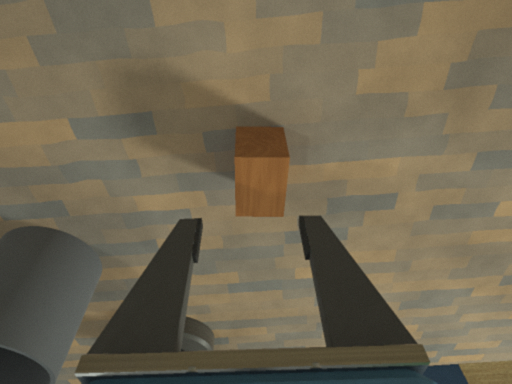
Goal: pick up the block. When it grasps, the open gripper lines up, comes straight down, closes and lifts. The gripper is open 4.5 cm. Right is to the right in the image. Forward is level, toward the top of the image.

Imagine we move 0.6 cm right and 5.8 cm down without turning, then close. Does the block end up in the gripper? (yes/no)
yes
